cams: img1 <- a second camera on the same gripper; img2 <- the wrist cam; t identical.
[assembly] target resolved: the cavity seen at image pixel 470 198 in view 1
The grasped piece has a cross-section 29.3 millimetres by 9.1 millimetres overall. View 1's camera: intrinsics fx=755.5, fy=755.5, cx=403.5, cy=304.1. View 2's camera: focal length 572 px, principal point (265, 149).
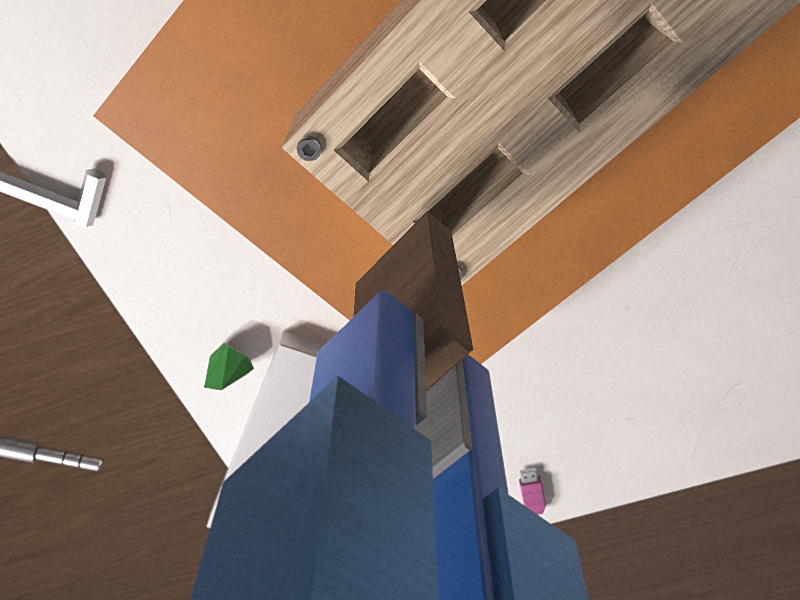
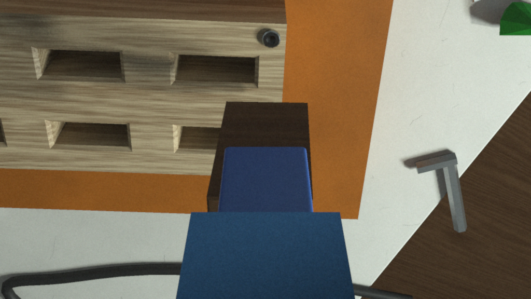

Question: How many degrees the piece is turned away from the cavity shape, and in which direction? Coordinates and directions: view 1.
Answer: 2° counterclockwise
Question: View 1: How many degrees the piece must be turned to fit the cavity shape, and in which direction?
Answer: 2° clockwise
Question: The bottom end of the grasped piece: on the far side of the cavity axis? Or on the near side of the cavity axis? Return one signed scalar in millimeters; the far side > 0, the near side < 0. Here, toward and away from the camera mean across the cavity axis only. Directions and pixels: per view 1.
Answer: 7.3
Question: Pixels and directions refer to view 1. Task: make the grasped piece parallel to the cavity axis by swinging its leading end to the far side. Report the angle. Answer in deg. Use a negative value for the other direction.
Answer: -1
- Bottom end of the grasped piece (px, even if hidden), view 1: (402, 256)
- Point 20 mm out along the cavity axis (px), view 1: (476, 229)
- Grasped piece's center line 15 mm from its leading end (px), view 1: (404, 282)
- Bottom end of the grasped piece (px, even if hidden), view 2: (266, 112)
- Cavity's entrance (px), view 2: (214, 70)
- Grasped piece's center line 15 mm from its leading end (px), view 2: (265, 133)
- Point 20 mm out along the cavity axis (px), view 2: (210, 93)
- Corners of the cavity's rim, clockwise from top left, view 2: (173, 55), (255, 58), (254, 84), (174, 81)
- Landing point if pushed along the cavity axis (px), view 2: (266, 90)
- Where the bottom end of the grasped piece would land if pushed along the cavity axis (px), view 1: (402, 227)
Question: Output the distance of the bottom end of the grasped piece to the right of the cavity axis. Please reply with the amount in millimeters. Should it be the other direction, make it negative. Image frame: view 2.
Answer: 20.8
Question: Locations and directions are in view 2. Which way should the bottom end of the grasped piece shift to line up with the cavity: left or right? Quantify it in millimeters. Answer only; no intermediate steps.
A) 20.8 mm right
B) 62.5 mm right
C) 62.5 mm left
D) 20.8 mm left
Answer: D
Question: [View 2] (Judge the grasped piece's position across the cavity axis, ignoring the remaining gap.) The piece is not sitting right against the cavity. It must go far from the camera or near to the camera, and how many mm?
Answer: Near to the camera, by 6.3 mm.
